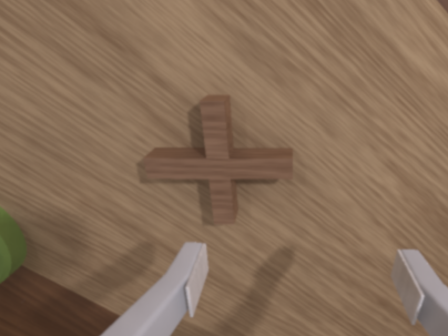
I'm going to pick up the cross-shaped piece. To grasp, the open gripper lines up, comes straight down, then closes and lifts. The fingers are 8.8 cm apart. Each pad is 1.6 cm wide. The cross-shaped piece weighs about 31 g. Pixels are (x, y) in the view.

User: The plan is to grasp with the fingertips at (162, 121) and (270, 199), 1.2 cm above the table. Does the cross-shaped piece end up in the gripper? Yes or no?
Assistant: Yes
